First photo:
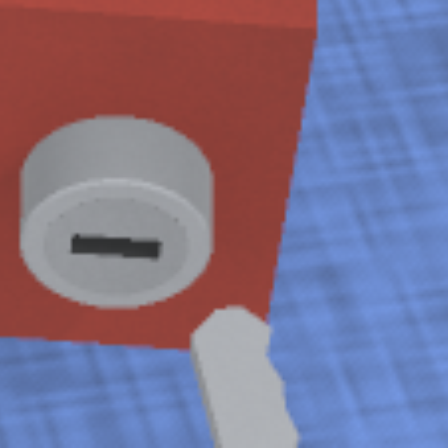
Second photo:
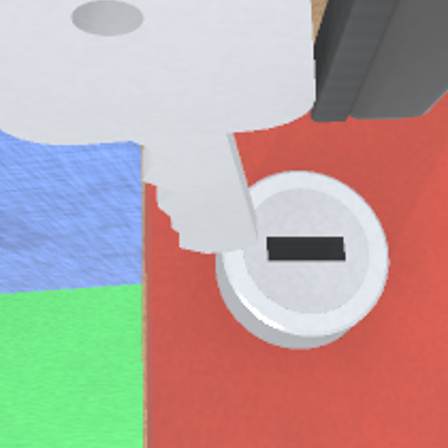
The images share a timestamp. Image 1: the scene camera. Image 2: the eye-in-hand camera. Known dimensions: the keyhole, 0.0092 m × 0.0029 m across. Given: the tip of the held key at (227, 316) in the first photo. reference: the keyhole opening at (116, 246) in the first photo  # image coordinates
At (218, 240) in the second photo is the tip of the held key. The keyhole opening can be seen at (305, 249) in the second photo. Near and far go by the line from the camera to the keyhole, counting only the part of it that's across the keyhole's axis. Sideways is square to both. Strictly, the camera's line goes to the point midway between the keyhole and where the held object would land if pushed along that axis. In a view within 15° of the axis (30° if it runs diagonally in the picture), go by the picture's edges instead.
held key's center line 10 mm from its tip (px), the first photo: (248, 393)
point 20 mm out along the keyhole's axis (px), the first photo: (114, 397)
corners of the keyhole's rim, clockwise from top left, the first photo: (72, 234), (161, 240), (159, 259), (70, 252)
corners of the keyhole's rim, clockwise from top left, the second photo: (266, 237), (343, 236), (345, 260), (267, 261)
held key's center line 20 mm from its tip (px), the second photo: (190, 178)
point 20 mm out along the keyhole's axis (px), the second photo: (341, 195)
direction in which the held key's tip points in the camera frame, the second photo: [0.18, 0.46, 0.87]
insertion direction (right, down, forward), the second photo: [-0.02, 0.46, 0.89]
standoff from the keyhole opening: 9.6 mm
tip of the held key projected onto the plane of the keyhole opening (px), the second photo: (211, 263)
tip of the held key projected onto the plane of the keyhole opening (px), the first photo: (226, 244)

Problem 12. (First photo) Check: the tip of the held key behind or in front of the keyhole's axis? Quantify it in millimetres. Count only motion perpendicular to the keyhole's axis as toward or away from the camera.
0.4 mm in front

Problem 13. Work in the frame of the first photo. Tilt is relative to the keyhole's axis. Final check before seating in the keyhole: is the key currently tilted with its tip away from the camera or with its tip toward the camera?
It is tilted with its tip 2° toward the camera.

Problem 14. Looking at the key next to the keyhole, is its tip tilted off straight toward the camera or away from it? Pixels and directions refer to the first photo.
Its tip is tilted off toward the camera.

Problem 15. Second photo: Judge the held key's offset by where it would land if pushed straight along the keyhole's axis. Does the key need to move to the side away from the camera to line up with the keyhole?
Yes

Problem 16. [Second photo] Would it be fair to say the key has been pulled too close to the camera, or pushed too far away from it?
pulled
